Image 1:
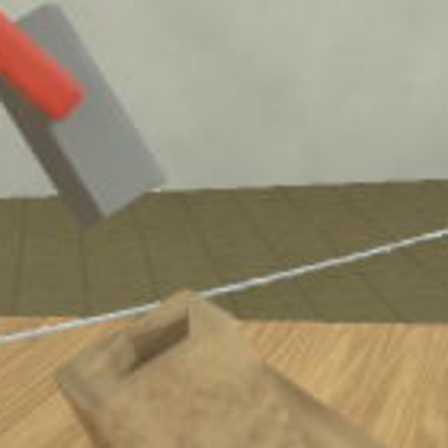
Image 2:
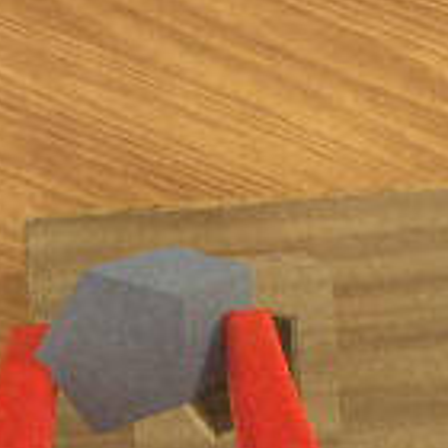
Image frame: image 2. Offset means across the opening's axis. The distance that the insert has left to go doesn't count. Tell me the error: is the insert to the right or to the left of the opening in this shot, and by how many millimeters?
To the left, 7 millimeters
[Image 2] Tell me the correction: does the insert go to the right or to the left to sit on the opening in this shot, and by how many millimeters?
To the right, 7 millimeters
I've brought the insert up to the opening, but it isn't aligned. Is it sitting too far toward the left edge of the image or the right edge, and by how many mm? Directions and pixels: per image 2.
The left edge, 7 mm
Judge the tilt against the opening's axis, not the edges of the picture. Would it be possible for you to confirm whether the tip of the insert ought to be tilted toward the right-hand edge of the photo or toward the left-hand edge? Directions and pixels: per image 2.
It ought to be tilted toward the left-hand edge.
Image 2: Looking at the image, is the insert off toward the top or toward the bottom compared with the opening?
It's off toward the top of the image.
